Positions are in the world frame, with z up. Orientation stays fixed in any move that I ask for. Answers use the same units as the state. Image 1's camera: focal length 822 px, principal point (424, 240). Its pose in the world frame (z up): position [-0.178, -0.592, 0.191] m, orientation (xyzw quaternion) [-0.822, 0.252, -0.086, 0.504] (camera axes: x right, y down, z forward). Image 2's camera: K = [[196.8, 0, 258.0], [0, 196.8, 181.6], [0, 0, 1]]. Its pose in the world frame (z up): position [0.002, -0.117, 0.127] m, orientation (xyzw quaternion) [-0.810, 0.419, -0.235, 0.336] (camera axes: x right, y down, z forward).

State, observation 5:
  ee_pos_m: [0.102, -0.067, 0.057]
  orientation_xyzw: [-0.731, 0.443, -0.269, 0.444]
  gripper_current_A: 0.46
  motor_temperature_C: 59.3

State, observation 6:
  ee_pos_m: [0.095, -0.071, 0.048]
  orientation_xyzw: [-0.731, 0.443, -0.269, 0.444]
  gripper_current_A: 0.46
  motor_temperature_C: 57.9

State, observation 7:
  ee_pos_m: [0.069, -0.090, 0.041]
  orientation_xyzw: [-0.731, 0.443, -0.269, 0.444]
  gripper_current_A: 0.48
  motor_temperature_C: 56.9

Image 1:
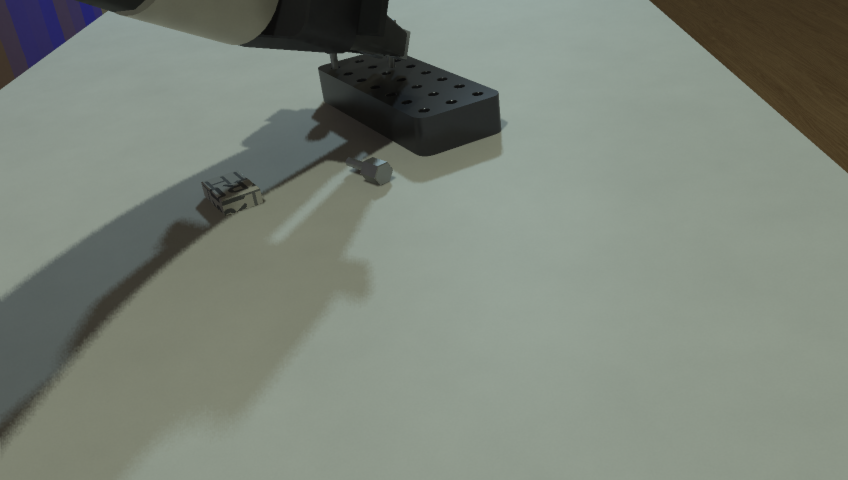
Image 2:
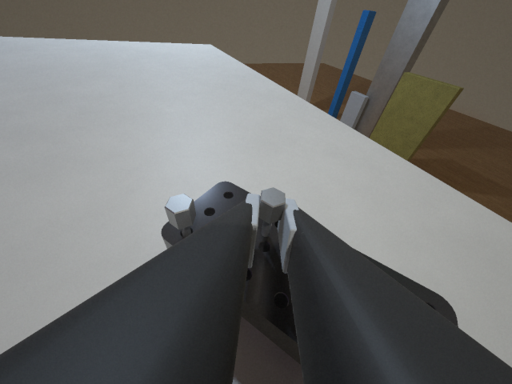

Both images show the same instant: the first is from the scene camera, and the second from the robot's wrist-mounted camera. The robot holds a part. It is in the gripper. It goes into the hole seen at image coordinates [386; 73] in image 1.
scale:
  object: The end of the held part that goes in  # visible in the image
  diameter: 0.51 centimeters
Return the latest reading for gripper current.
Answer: 0.48 A
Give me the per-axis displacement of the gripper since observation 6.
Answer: [-0.026, -0.019, -0.007]
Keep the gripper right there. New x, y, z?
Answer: [0.069, -0.090, 0.041]
